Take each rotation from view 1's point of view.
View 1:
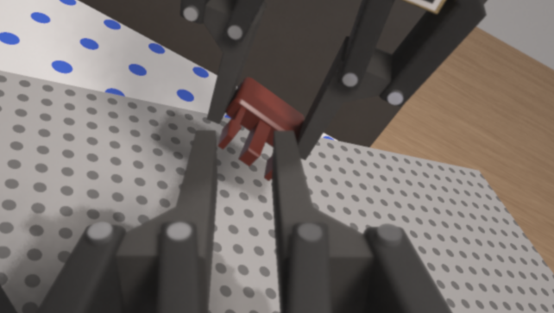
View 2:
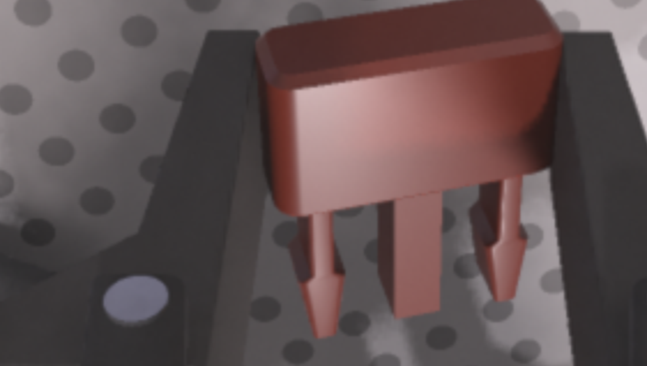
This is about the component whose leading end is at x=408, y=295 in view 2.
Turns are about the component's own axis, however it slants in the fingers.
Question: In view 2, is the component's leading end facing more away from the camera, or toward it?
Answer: away
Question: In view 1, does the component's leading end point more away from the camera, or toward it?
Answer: toward
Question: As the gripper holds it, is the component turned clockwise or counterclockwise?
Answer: clockwise
